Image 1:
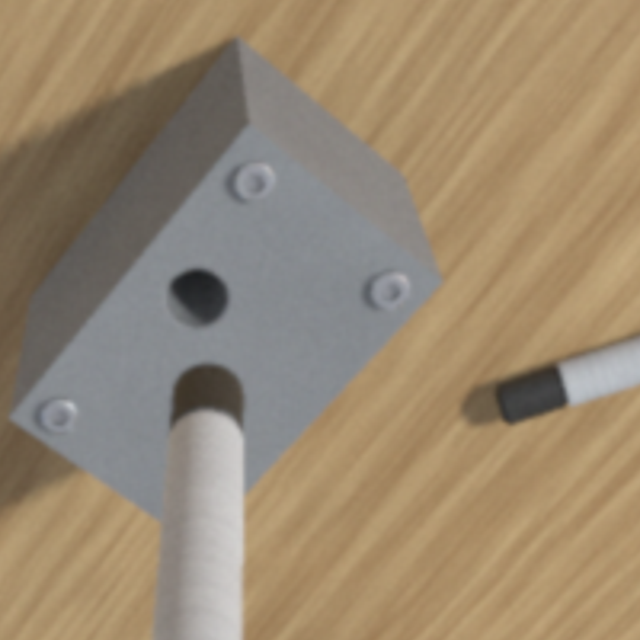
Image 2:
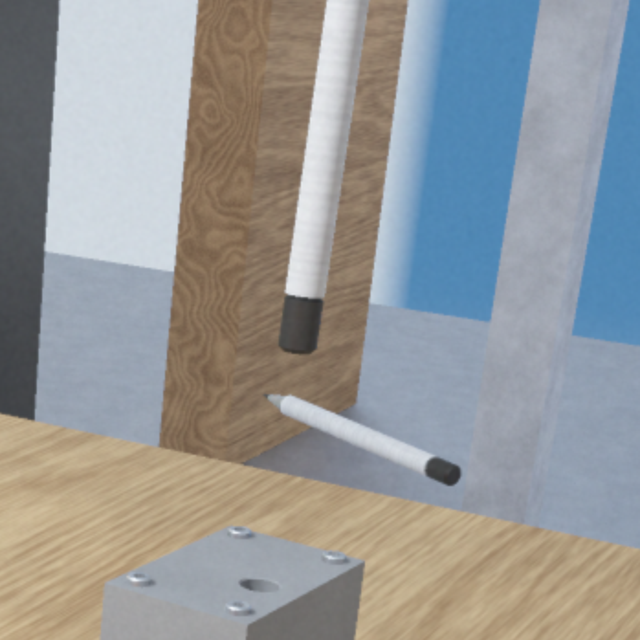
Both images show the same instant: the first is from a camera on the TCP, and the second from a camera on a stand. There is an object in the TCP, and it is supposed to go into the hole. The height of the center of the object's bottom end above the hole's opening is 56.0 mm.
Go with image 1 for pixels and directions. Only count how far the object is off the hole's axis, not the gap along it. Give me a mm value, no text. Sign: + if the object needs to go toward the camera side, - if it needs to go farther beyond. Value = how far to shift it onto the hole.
-12
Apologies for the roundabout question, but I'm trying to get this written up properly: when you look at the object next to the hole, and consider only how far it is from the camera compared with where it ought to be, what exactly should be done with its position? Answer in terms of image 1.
Move it farther from the camera
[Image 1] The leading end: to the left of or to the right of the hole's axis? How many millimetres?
Right, 1 mm
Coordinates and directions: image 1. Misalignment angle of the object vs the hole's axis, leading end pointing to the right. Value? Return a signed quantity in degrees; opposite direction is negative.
+3
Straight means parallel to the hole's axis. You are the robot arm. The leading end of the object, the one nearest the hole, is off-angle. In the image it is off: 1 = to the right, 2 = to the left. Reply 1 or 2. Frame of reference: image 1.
1
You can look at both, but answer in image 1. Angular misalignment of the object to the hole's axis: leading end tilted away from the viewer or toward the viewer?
Toward
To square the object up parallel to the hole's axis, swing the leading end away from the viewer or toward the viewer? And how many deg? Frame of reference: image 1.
Away, 3°
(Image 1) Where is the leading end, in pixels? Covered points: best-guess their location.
[208, 391]
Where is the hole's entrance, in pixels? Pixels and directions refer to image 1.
[196, 299]
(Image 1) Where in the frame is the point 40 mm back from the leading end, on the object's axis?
[198, 598]
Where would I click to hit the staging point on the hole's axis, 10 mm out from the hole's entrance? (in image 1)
[197, 327]
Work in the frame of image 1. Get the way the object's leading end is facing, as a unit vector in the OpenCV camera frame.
[0.04, -0.60, 0.80]
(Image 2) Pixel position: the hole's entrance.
[260, 584]
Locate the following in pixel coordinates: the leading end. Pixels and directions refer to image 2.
[296, 351]
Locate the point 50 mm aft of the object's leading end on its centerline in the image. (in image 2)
[333, 101]
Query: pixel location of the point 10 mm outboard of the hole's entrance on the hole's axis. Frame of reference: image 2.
[264, 542]
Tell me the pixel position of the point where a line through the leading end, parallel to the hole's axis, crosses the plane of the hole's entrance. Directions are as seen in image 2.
[267, 603]
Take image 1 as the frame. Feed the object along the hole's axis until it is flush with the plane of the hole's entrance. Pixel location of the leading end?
[199, 219]
